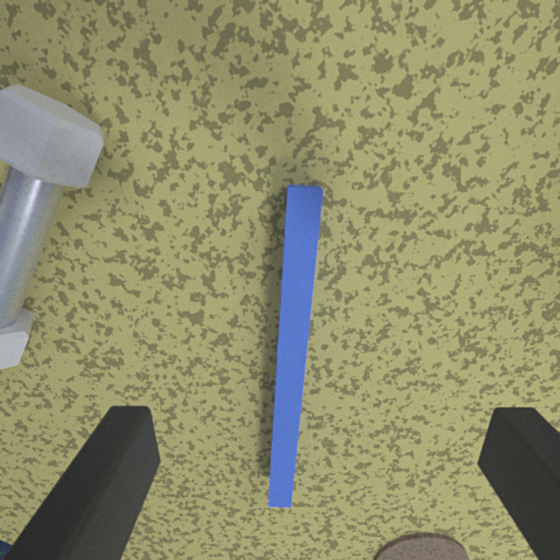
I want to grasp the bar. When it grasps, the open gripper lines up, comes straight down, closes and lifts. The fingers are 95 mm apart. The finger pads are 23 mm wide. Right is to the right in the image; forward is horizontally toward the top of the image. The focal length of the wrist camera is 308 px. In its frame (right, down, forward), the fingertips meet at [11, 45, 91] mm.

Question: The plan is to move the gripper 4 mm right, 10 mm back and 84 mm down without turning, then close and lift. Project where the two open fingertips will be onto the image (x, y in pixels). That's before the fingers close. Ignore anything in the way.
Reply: [224, 323] and [393, 323]

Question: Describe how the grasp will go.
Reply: The fingers miss it, and close on air.

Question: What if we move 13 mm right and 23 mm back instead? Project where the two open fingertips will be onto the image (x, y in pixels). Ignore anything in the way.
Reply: [207, 487] and [505, 489]

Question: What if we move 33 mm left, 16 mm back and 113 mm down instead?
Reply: [176, 309] and [321, 309]

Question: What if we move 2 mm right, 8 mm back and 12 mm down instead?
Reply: [181, 423] and [462, 424]

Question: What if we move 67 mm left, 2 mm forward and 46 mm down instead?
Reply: [45, 341] and [262, 341]

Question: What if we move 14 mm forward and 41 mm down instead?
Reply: [191, 324] and [428, 324]

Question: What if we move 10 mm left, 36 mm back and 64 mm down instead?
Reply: [194, 386] and [373, 386]

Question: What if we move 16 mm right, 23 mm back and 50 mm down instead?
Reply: [238, 383] and [440, 383]
